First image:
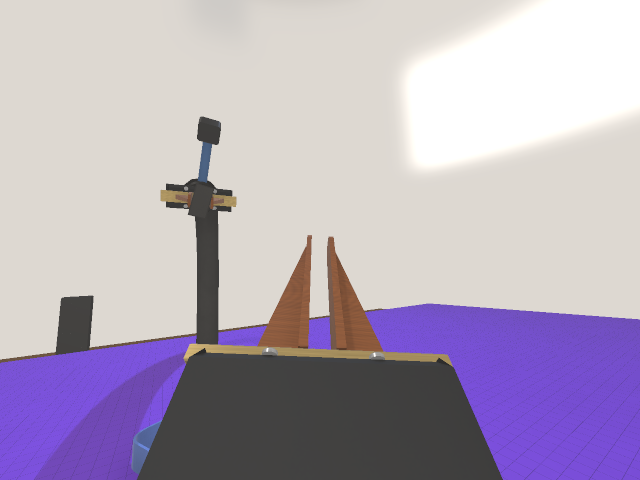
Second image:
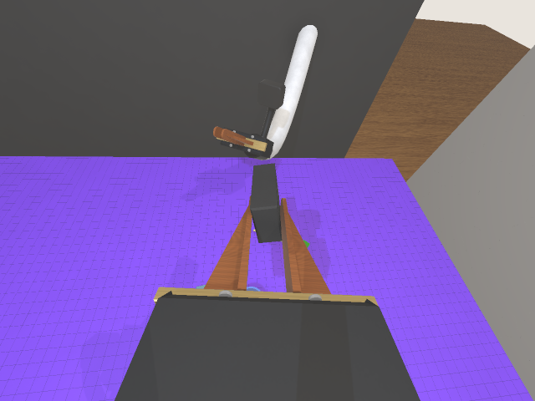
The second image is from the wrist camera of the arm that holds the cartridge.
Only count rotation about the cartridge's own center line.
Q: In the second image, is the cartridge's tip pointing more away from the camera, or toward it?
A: Away

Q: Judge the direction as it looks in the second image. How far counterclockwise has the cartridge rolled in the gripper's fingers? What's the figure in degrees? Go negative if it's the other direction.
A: 13

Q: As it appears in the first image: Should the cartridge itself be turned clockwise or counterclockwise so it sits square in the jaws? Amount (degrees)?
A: Counterclockwise, 13°
